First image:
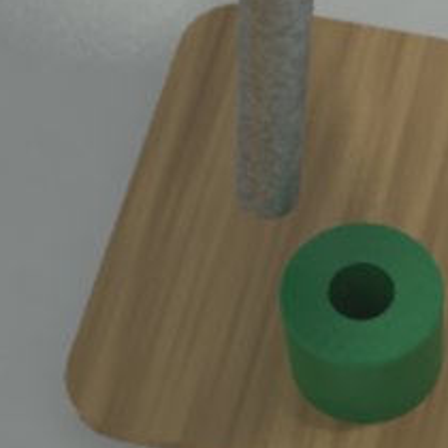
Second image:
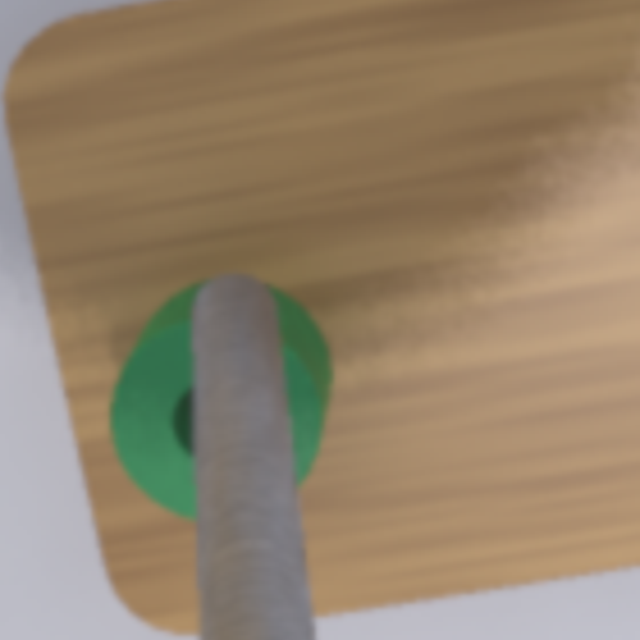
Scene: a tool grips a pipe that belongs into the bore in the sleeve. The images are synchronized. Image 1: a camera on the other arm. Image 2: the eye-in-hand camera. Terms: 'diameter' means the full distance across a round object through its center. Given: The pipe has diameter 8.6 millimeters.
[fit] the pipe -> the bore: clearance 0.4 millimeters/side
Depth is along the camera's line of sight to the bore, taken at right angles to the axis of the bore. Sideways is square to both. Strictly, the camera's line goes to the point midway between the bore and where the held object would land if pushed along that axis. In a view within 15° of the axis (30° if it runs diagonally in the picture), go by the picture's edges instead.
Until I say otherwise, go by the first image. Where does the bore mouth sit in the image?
(361, 291)
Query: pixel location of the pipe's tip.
(267, 193)
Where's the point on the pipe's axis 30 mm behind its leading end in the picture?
(274, 33)
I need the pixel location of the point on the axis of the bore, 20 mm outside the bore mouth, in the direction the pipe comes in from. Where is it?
(355, 211)
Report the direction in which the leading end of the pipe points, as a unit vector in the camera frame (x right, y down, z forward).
[-0.14, 0.46, 0.87]
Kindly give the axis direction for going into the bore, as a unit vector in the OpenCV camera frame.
[-0.02, 0.39, 0.92]
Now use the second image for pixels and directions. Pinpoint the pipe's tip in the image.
(234, 313)
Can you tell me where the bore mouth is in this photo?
(215, 422)
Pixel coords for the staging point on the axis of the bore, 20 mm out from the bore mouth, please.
(193, 481)
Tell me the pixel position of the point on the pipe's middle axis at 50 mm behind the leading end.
(248, 510)
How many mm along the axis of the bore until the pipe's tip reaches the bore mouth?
11 mm
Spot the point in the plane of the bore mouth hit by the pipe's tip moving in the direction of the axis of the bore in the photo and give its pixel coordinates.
(245, 288)
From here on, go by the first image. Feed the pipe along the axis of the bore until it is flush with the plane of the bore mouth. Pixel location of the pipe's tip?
(274, 236)
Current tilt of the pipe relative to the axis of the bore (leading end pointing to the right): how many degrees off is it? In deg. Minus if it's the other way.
-7
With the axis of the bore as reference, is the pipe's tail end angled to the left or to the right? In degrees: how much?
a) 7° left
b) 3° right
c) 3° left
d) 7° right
d
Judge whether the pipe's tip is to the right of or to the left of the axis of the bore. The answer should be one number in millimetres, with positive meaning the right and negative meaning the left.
-11
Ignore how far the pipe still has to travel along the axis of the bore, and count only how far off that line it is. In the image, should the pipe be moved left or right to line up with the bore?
Right
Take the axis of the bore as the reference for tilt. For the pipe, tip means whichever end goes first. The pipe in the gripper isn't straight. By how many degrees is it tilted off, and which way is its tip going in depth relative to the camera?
4°, tip toward the camera
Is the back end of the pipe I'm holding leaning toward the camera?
No.
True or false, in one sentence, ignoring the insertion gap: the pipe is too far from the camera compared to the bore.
True, it is too far from the camera.
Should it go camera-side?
Yes.
